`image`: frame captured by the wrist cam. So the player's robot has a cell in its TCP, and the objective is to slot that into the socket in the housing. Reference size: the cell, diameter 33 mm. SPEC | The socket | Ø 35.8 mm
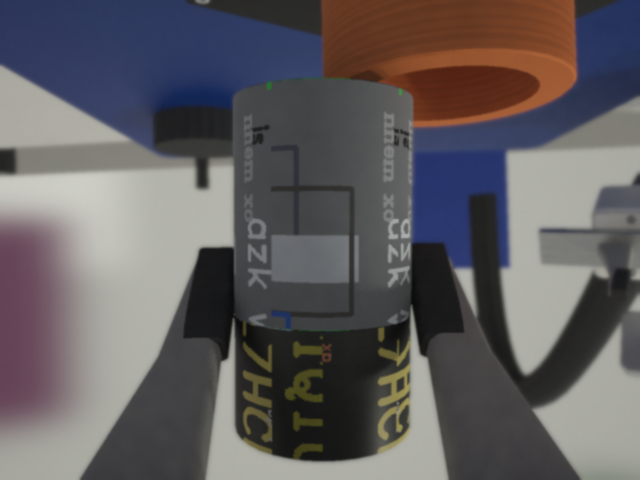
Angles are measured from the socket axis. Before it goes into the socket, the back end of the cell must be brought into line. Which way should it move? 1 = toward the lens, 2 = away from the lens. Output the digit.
1

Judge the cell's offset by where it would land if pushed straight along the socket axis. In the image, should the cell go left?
No

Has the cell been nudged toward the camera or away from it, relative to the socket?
Toward it

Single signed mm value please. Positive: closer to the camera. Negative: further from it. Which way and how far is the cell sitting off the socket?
10.7

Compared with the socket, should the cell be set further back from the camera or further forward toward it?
Further back

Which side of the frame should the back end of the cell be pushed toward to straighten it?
Right

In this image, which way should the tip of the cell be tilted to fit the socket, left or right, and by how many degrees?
Left, 2 degrees
